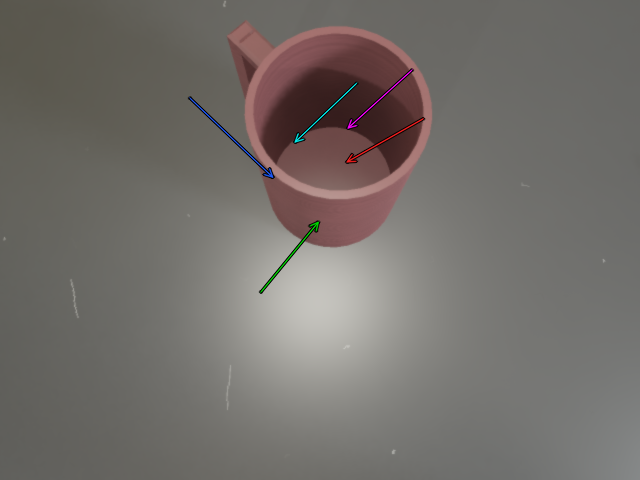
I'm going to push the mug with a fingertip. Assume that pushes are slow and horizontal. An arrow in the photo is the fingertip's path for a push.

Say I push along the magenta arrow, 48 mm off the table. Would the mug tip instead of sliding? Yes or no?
No
